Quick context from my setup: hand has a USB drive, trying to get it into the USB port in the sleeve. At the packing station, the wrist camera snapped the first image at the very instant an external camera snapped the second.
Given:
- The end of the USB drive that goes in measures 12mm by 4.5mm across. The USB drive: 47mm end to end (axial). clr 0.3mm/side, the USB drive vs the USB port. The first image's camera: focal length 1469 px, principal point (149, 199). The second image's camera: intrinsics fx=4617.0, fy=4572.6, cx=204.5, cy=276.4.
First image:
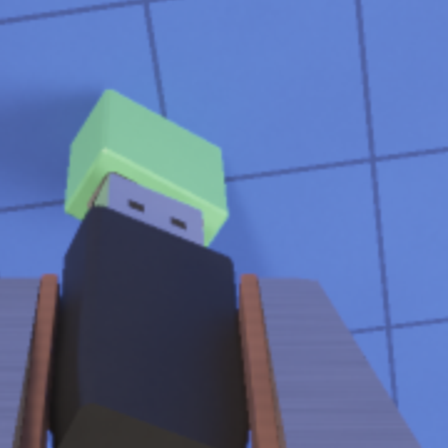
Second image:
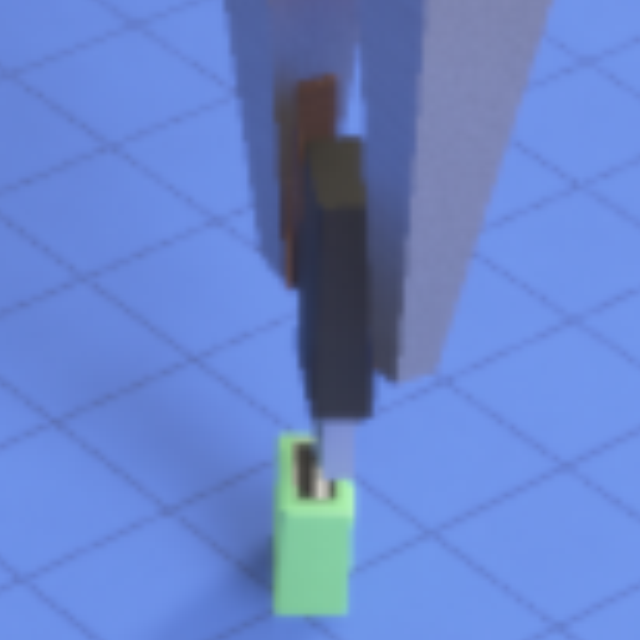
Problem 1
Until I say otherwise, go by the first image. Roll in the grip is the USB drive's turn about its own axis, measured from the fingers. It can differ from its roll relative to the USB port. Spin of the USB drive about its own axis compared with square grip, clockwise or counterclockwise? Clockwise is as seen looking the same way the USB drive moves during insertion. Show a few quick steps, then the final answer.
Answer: Across its tip, its midline runs from (102, 186) to (194, 224)
Square in the fingers, that would run from (97, 206) to (200, 205)
So it's rolled about 25° clockwise
=> Clockwise
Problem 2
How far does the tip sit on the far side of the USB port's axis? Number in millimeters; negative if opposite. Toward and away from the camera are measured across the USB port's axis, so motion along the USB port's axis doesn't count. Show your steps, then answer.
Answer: The first image: tip at (148, 206), USB port at (146, 214)
The second image: tip at (332, 454), USB port at (315, 471)
Let g be the gap along the axis, d the offset away from the first image's camera, and s the offset to the right in the first image
s ≈ 0.3 mm
In the first image it looks -0.9 mm out along the axis: 0.46 g + 0.89 d = -0.9
In the second image it looks 2.5 mm out along the axis: 0.8 g - 0.34 d - 0.5 s = 2.5
Solving: g = 2.4 mm, d = -2.2 mm
=> -2.2
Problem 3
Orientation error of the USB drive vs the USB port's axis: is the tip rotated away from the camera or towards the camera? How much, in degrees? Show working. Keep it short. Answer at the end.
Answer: If it were straight, the USB drive would be seen about 27° from end-on
It's seen about 29° from end-on
Its rear end leans 29 - 27 = 2° away from the camera, so its tip points towards the camera
=> Towards, 2°
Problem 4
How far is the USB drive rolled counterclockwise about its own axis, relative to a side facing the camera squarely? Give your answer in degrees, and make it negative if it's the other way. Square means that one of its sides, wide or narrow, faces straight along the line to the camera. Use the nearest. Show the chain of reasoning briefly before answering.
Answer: Across its tip, its midline runs from (102, 186) to (194, 224)
Square to the camera, that would run from (97, 206) to (200, 205)
So it's rolled about 25° clockwise
=> -25
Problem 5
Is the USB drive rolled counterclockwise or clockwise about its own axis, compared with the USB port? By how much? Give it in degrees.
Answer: Counterclockwise, 5°
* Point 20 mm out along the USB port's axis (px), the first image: (145, 300)
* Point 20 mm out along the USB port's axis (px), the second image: (323, 353)
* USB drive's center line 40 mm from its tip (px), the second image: (340, 216)
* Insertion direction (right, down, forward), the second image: [-0.04, 0.82, 0.57]
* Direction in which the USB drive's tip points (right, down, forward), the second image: [-0.01, 0.81, 0.59]
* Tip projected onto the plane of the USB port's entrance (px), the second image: (331, 468)
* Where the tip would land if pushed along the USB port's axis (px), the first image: (148, 197)
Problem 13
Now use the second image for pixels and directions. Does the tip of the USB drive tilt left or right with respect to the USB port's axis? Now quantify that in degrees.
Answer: Right, 1°
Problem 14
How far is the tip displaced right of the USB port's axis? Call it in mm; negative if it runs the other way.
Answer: 2.1
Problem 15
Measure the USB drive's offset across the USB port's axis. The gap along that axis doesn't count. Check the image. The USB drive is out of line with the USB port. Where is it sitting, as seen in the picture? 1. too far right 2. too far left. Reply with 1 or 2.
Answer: 1
